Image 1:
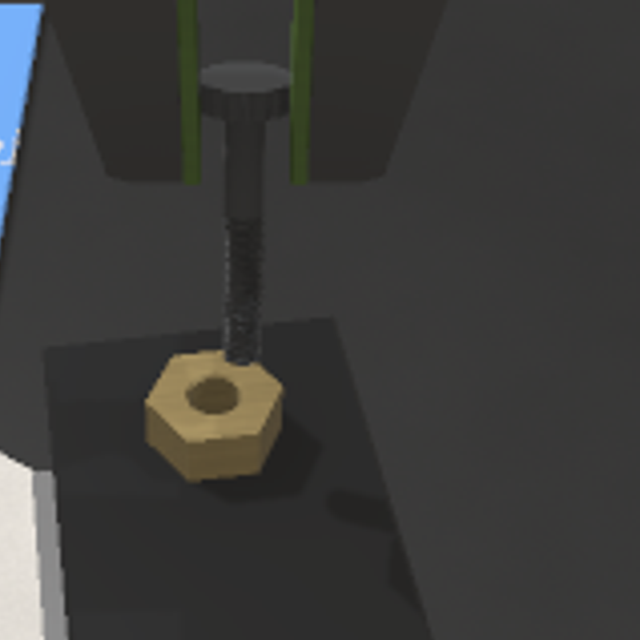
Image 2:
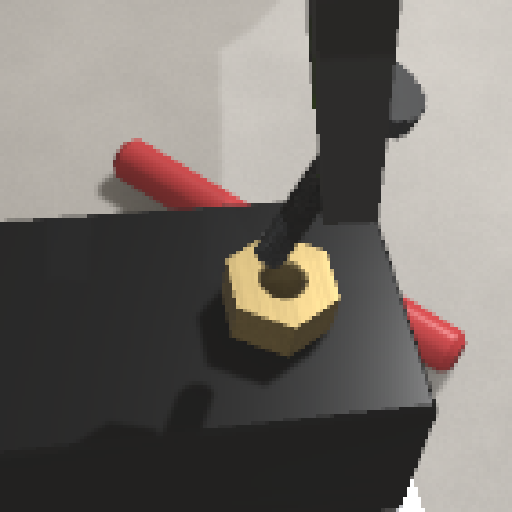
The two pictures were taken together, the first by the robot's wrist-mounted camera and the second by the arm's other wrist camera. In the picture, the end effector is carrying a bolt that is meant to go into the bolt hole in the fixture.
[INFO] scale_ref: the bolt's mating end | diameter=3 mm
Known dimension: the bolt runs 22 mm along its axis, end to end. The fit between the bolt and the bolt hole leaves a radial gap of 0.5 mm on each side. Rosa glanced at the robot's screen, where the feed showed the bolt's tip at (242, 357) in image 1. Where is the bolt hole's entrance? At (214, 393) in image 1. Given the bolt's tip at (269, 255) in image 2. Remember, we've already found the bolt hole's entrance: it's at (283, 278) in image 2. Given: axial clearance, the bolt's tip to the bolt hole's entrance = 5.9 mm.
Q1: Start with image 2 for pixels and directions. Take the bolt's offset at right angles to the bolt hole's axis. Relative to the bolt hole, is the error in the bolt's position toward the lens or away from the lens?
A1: Toward the lens

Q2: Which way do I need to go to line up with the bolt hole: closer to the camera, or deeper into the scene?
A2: Deeper into the scene.

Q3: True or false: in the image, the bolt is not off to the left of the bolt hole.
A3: False

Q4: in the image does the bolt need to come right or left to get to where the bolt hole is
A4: right

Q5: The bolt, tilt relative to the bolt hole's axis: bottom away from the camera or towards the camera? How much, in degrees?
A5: 3° towards

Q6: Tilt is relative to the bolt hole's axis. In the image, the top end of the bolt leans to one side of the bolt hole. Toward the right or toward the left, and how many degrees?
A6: Toward the right, 16°

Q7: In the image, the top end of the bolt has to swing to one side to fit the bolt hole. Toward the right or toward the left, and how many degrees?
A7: Toward the left, 16°
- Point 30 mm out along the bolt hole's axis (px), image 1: (211, 75)
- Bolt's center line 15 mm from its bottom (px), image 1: (244, 171)
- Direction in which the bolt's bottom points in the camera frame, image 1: [-0.01, 0.94, 0.33]
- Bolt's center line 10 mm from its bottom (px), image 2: (318, 183)
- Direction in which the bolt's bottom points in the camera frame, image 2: [-0.43, 0.65, 0.62]
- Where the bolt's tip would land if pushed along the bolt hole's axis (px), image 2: (260, 296)
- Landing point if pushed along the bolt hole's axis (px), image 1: (241, 413)
